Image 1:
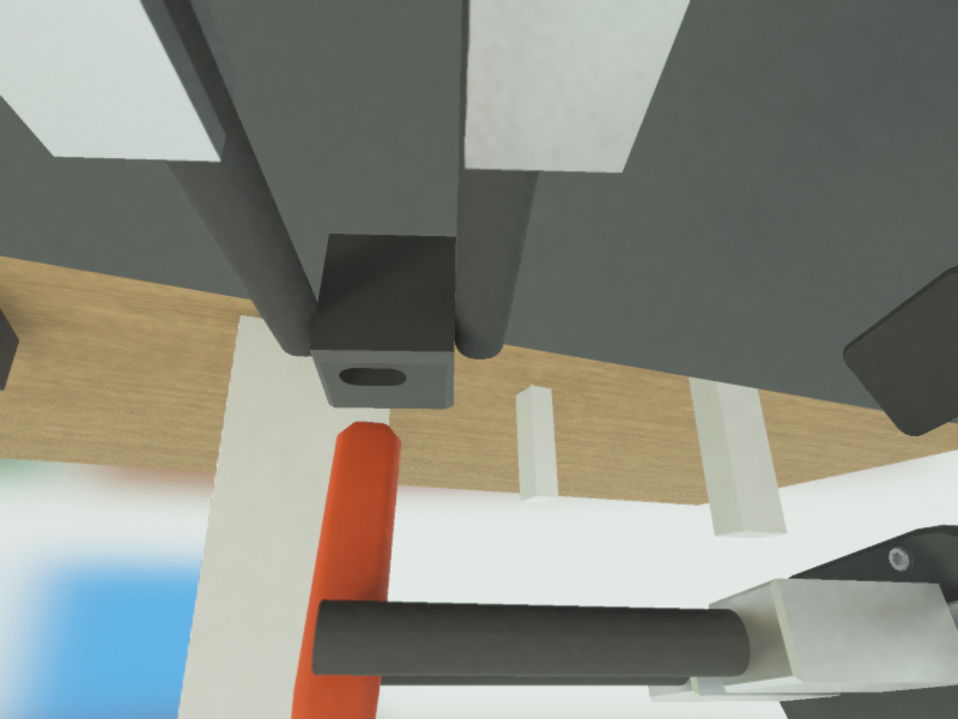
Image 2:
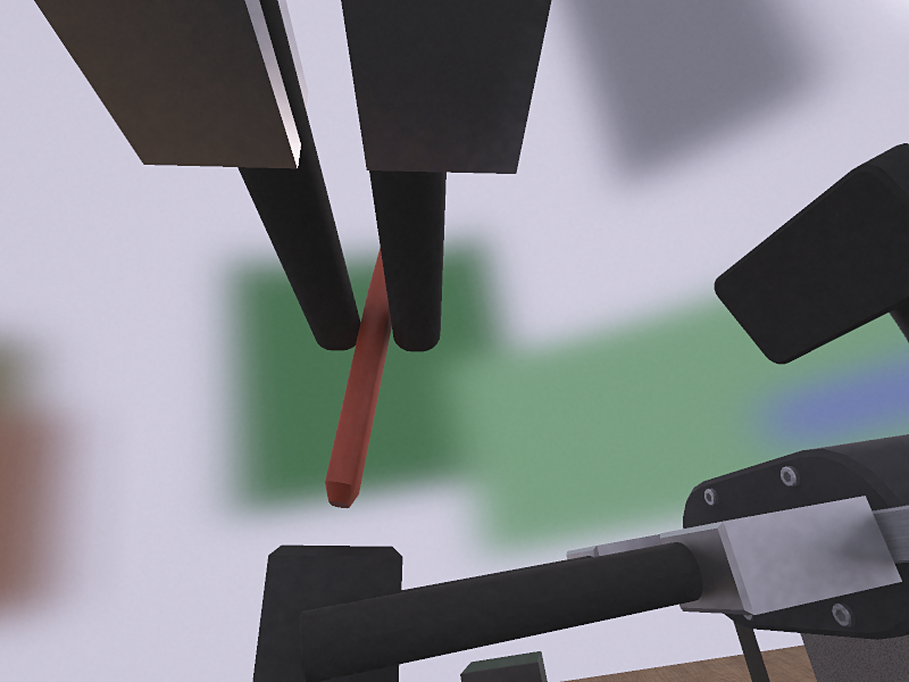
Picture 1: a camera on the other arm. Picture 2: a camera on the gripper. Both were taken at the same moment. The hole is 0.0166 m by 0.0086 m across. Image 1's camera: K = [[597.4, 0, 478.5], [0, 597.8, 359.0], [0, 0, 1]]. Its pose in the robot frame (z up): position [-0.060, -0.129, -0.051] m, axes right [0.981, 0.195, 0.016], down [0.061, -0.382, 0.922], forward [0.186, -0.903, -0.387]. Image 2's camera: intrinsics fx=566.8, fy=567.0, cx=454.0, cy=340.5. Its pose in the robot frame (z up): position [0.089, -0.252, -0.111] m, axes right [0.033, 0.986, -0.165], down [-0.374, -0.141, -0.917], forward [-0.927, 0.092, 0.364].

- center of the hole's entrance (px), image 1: (372, 377)
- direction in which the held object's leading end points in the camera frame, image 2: [-0.13, 0.89, -0.43]
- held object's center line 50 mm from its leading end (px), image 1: (342, 645)
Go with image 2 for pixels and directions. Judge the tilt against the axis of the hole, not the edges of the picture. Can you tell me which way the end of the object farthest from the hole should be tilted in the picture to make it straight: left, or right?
Left
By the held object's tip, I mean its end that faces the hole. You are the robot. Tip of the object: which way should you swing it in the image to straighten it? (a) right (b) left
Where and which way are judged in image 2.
a
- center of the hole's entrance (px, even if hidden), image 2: (359, 551)
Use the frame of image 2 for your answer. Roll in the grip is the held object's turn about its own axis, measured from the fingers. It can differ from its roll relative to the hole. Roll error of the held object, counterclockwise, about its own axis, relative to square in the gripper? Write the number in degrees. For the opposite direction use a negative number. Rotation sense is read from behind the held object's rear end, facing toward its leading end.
0
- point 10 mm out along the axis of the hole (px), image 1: (369, 413)
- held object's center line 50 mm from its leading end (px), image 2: (376, 326)
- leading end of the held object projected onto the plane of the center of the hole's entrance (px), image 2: (335, 551)
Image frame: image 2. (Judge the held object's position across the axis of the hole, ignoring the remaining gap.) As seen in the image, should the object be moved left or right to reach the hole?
Right
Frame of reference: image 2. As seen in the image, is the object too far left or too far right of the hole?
Too far left
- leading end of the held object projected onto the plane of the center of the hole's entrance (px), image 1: (374, 388)
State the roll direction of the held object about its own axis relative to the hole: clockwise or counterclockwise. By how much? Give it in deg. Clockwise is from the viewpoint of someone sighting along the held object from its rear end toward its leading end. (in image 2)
clockwise, 8°
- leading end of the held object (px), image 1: (370, 427)
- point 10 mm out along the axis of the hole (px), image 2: (361, 508)
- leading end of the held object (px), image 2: (339, 504)
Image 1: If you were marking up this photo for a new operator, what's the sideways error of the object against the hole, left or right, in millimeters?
Right, 1 mm
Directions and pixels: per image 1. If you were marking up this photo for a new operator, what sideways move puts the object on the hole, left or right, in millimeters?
Left, 1 mm
